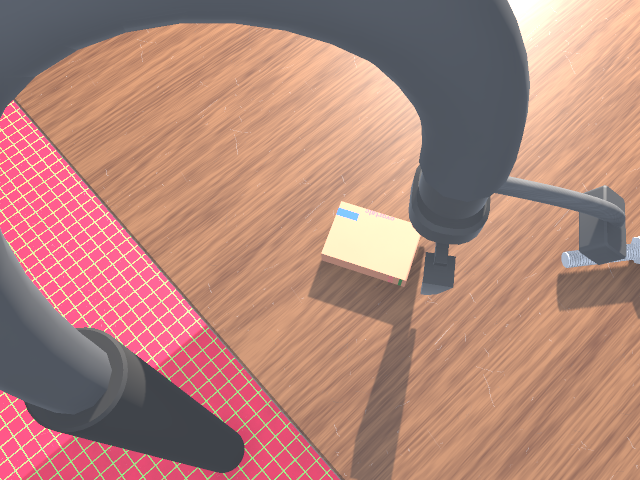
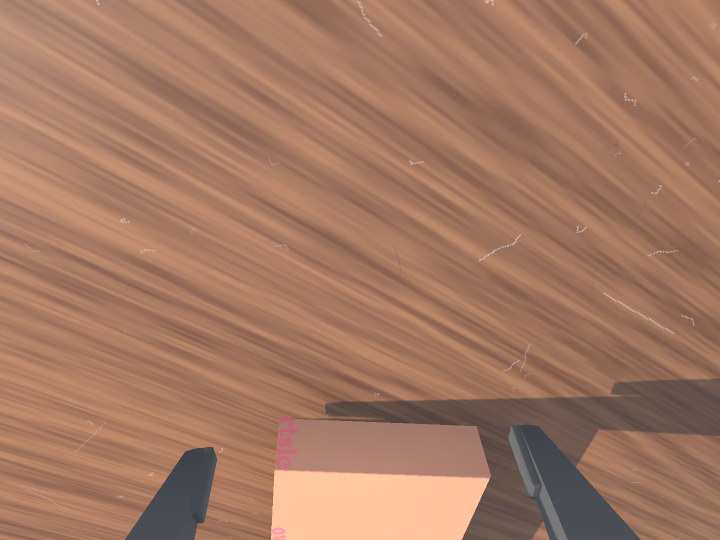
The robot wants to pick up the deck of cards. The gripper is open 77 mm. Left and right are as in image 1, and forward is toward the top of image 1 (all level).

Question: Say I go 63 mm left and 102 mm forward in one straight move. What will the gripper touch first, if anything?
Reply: The deck of cards
